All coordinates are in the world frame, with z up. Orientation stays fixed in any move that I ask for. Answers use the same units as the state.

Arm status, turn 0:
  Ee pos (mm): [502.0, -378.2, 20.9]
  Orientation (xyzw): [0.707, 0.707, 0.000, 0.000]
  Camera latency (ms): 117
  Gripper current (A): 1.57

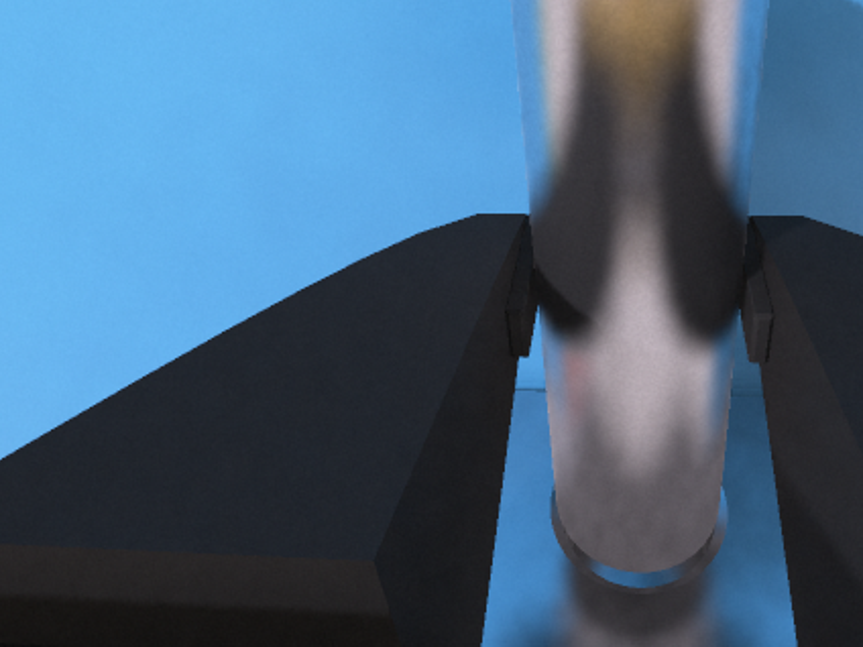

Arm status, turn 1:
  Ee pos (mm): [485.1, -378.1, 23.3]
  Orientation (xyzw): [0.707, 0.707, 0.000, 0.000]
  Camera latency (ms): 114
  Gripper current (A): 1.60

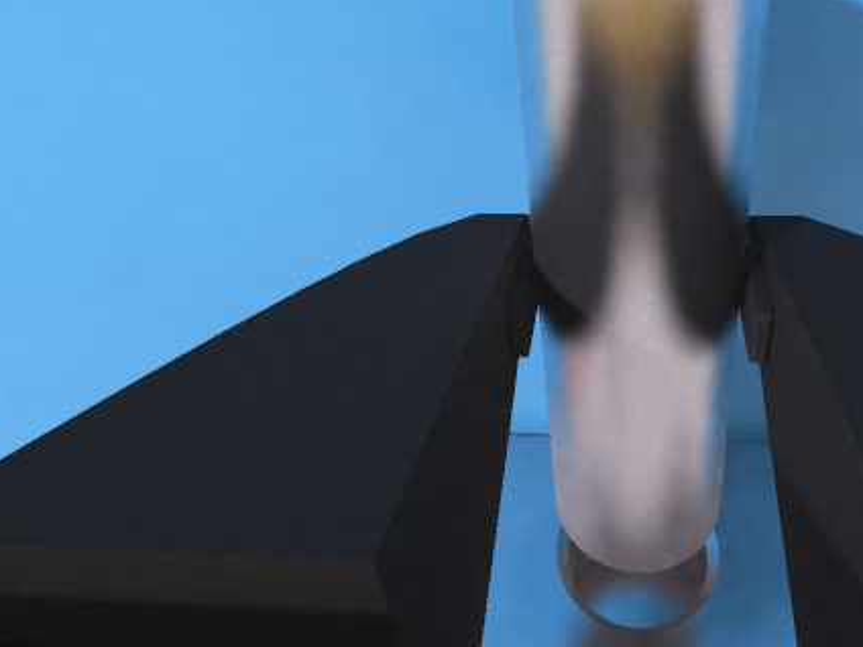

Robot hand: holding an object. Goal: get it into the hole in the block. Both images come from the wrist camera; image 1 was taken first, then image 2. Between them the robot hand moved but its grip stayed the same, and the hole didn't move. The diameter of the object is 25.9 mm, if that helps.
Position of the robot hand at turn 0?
[502.0, -378.2, 20.9]
